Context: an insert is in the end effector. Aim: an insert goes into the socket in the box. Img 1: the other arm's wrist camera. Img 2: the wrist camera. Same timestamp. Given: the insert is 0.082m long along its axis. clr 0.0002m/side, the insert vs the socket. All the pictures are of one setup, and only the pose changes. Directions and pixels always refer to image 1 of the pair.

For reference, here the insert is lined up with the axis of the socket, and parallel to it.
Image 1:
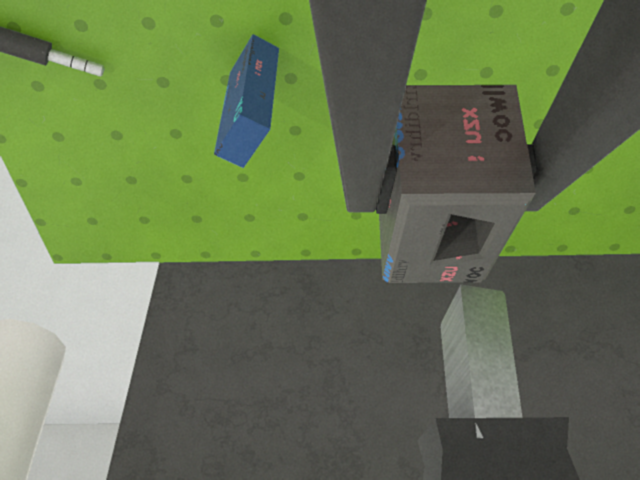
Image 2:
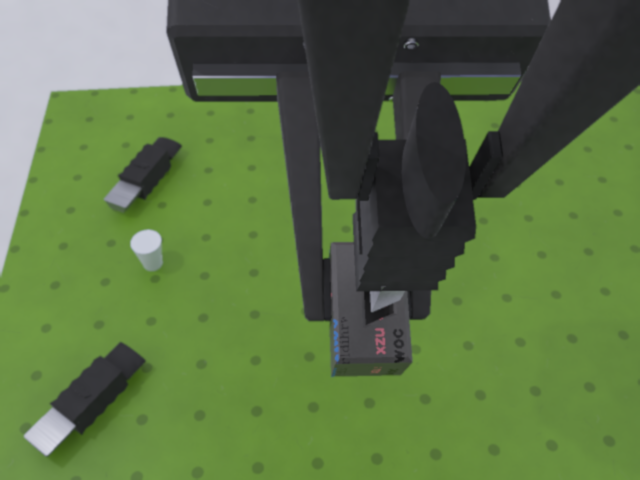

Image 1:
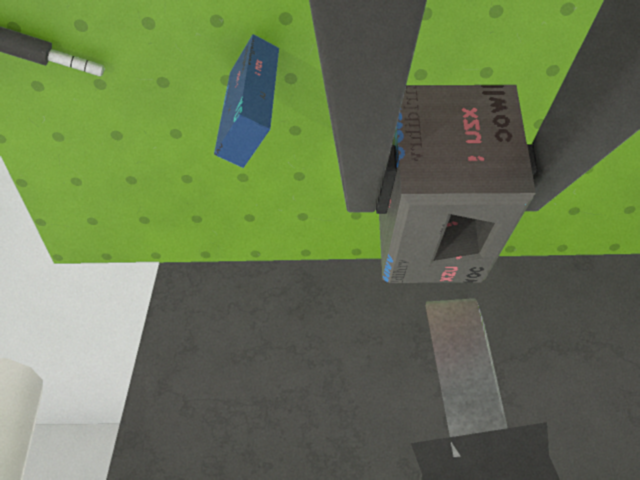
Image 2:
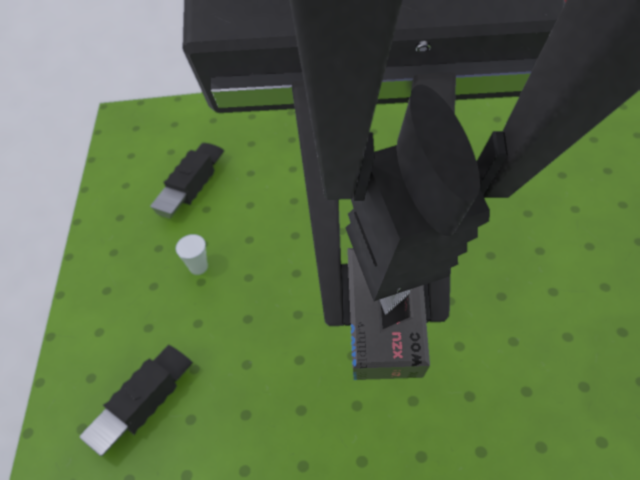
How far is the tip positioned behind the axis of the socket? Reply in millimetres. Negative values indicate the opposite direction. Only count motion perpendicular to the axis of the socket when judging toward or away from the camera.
-1.7
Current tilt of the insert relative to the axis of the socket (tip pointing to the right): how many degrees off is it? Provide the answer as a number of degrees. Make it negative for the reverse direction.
-5
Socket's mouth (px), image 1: x=464, y=242
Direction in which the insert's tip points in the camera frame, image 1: [-0.10, -0.89, 0.45]

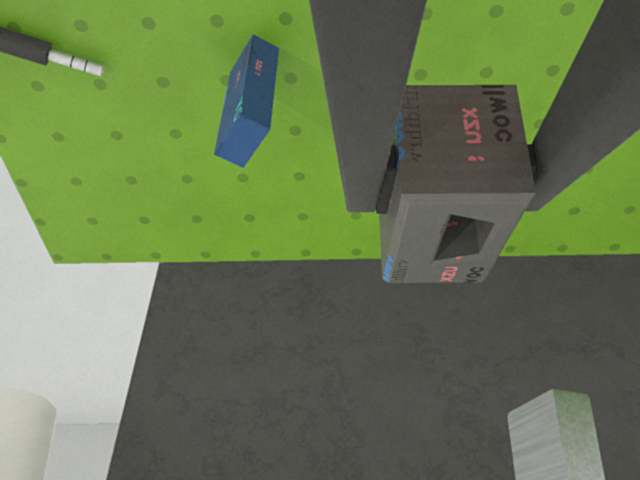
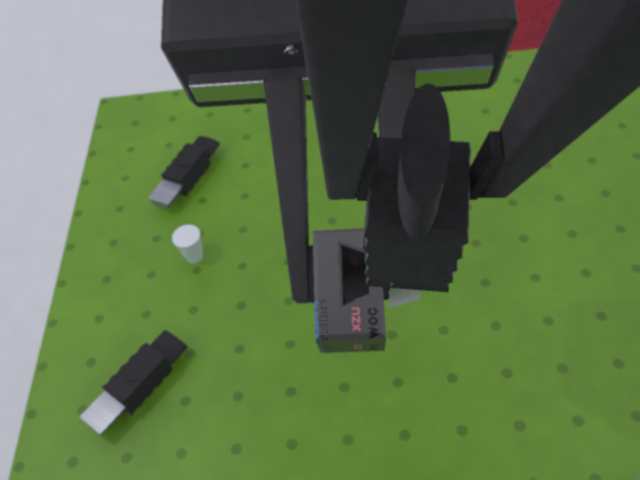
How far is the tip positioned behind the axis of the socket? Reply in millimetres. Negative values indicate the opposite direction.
14.1
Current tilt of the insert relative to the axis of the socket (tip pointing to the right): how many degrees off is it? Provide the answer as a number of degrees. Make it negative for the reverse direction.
0
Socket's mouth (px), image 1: x=464, y=242
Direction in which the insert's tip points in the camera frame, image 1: [-0.01, -0.89, 0.45]

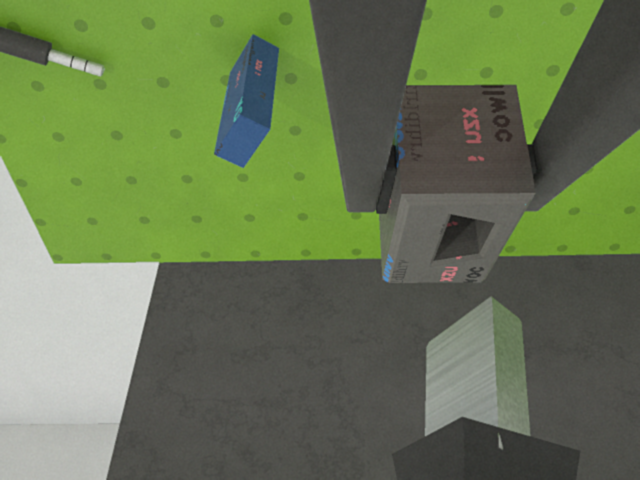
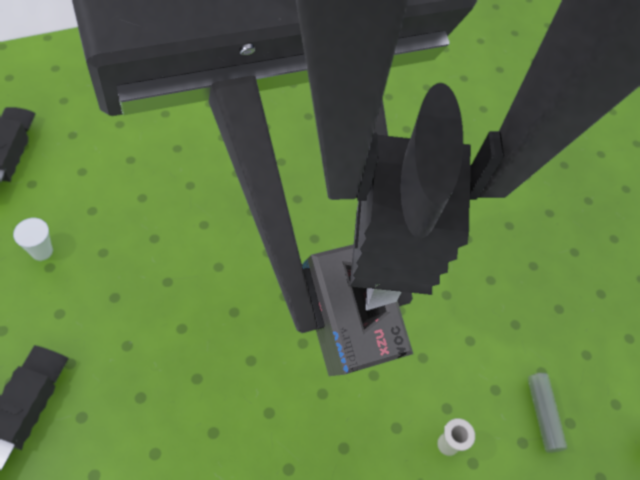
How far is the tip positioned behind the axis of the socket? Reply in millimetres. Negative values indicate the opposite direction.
-1.9
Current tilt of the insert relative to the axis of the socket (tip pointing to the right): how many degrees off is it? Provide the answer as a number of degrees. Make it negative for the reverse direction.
4
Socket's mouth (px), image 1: x=464, y=242
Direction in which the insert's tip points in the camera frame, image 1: [0.11, -0.80, 0.59]

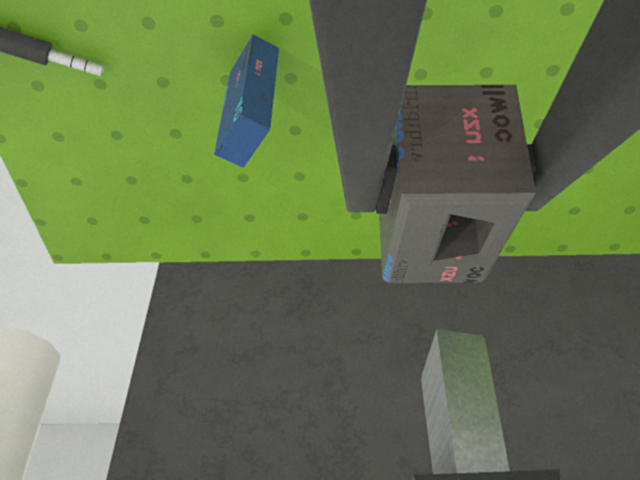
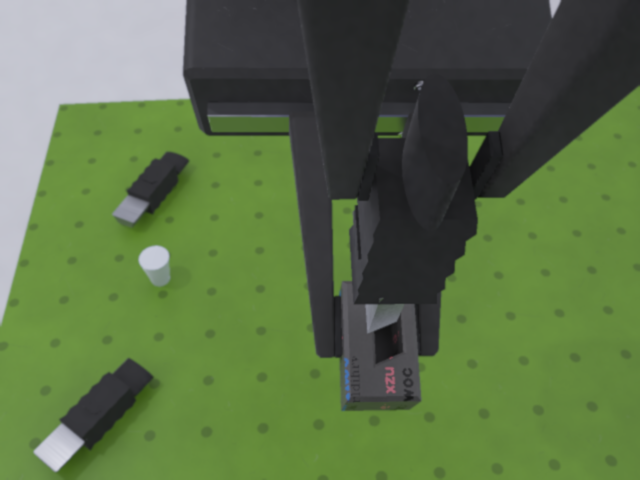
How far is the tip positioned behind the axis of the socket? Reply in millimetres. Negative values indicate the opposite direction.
-4.7
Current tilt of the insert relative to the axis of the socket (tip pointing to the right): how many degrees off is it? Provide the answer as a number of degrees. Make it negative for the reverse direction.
-3
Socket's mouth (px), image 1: x=464, y=242
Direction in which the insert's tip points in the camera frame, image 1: [-0.03, -0.84, 0.55]

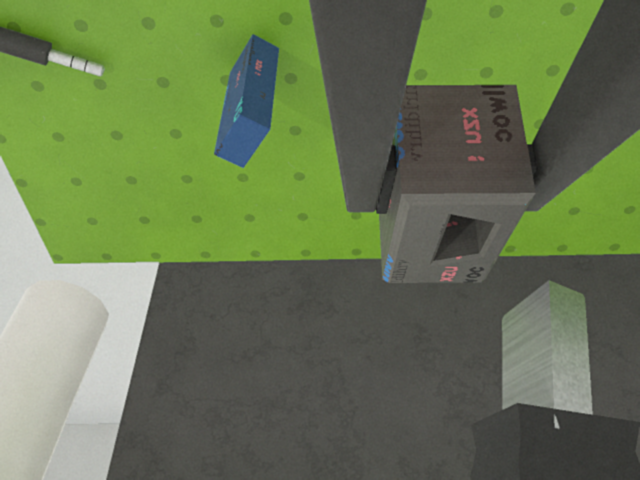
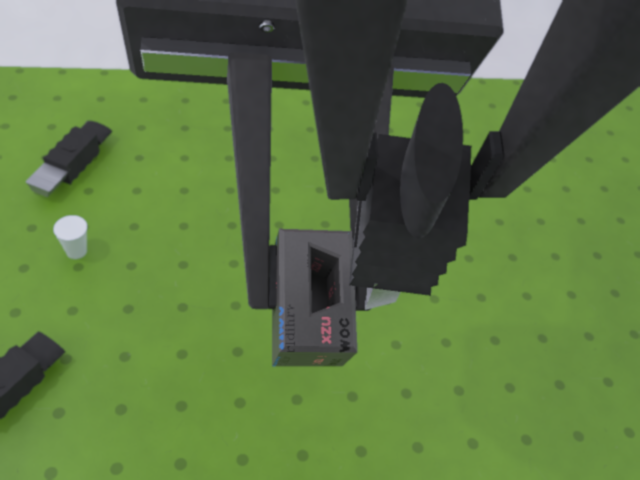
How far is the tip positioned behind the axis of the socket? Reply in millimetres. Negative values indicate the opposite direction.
7.2
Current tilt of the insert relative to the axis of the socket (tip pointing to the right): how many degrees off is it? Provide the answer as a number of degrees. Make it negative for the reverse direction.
7
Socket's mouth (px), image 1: x=464, y=242
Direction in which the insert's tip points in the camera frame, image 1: [0.12, -0.89, 0.44]
